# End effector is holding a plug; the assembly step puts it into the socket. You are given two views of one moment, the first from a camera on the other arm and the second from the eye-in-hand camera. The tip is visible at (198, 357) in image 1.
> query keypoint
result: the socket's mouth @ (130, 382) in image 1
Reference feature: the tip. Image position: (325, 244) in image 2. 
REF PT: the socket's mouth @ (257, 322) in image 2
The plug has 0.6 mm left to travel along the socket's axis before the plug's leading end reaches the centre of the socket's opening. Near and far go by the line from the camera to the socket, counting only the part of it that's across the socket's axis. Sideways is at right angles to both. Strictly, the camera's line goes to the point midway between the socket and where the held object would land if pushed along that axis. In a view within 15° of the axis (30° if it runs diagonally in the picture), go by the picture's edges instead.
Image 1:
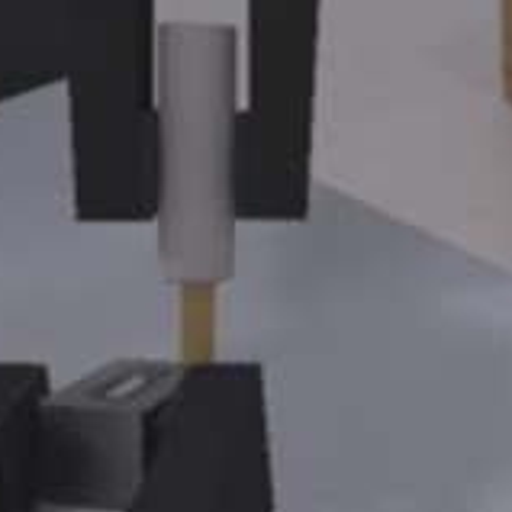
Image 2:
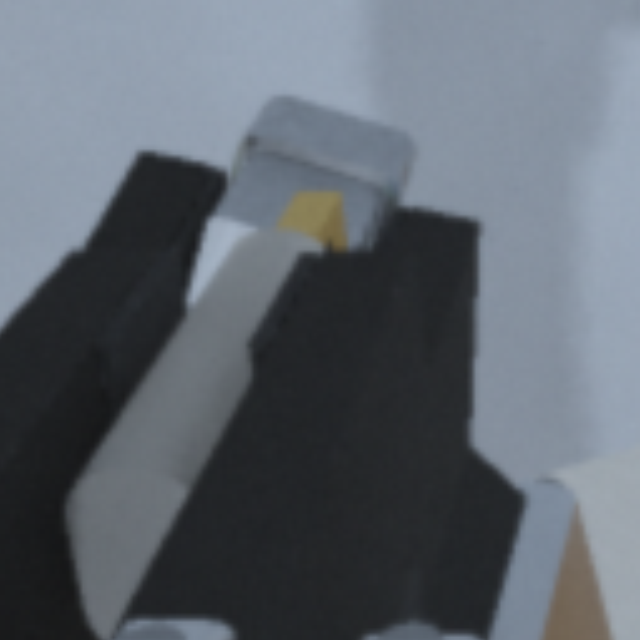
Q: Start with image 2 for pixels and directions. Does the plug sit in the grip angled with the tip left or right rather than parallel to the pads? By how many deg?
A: 0°

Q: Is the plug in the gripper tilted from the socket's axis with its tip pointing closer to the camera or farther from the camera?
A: Farther

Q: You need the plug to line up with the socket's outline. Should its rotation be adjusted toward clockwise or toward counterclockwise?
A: It should be adjusted toward clockwise.

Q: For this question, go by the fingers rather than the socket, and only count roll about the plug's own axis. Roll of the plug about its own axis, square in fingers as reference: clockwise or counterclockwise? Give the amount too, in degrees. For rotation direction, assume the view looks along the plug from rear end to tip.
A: 0°

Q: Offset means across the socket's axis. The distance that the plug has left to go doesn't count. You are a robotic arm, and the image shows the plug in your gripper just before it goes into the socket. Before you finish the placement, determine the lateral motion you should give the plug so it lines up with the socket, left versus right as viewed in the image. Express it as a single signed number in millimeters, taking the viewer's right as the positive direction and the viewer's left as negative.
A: -3 mm

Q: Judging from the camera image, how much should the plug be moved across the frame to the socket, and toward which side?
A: 3 mm toward the left

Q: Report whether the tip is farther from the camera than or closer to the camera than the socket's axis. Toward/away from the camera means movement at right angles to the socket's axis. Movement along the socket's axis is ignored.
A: Closer

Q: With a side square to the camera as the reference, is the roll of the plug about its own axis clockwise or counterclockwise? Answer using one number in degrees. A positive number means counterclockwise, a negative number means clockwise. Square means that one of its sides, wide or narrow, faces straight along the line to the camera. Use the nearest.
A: 31
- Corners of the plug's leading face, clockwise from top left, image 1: (184, 349), (216, 348), (213, 366), (179, 367)
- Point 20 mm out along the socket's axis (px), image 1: (130, 235)
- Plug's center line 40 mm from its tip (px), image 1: (198, 79)
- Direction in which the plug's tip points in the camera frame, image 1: [-0.02, 1.00, 0.06]
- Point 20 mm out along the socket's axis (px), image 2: (191, 450)
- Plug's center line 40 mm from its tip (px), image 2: (181, 503)
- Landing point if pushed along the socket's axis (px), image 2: (327, 241)
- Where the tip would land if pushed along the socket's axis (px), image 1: (198, 361)
